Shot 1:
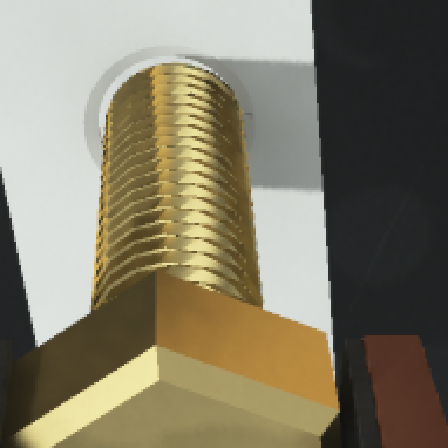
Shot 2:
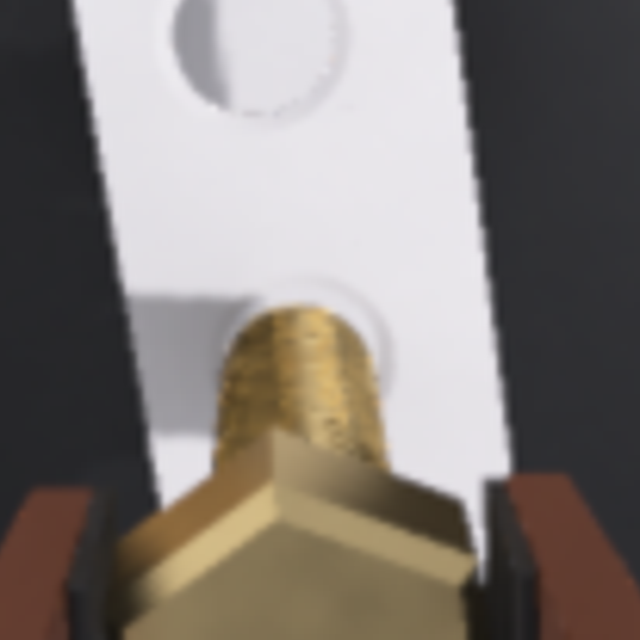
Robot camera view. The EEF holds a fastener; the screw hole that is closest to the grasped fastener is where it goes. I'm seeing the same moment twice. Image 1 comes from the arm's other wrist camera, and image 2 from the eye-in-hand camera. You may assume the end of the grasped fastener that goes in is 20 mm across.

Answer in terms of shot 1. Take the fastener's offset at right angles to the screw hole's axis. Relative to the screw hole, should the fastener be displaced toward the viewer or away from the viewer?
Away from the viewer
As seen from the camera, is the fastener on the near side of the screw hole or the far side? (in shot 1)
near
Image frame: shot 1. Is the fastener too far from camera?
No
